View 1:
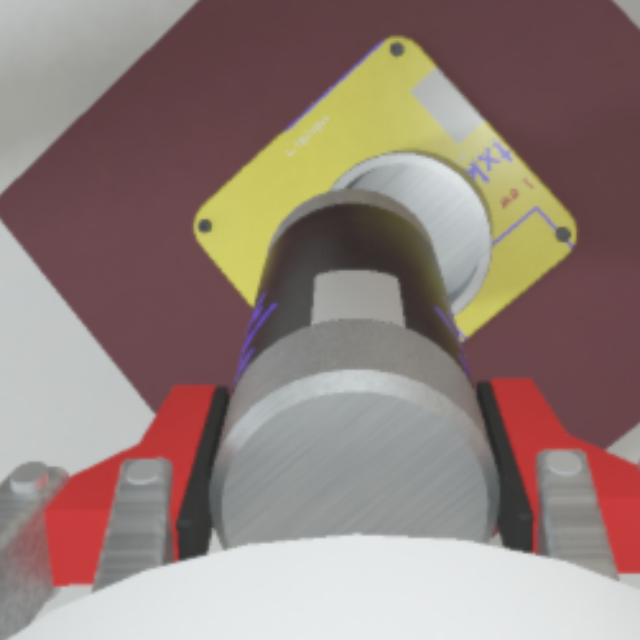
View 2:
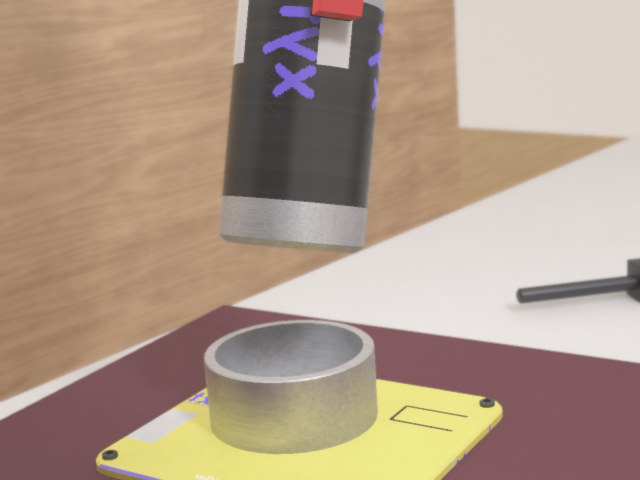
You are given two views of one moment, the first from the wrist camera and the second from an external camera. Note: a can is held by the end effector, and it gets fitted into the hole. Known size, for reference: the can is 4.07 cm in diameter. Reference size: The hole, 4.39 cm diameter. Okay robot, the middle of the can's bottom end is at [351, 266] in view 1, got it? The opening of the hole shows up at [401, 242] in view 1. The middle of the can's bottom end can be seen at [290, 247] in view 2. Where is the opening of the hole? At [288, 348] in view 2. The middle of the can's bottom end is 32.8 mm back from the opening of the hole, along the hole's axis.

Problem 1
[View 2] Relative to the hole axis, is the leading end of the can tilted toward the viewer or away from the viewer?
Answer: Toward
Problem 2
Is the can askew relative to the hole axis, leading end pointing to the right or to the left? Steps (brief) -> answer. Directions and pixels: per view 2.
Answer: Leading end at [290, 247]
50 mm back along its center line: [306, 68]
If it were straight, that would be at [276, 68]
The difference has a component of 30.3 px to the right
At about 3.65 px/mm, that's 30.3 / 3.65 = 8.3 mm
Its tail end leans asin(8.3 / 50) = 10° that way, so its leading end points to the left
=> Left
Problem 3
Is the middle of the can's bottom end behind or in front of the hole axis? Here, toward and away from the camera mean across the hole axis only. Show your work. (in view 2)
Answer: Leading end at [290, 247], hole at [288, 348]
Gap along the axis ≈ 32.8 mm
Pushed straight in, it lands at [299, 356]
Its miss has a component of 8.9 px toward the viewer
Scale that way ≈ 1.23 px/mm
Offset = 8.9 / 1.23 = 7.2 mm
=> In front
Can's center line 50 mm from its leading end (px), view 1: [353, 378]
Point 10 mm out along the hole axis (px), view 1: [396, 248]
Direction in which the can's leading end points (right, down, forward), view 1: [-0.01, -0.23, 0.97]
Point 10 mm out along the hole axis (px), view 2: [286, 316]
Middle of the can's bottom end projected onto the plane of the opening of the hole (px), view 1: [373, 245]
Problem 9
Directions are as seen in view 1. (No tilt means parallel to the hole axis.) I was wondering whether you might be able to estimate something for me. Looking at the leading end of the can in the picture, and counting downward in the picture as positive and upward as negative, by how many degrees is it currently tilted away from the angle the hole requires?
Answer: -13°
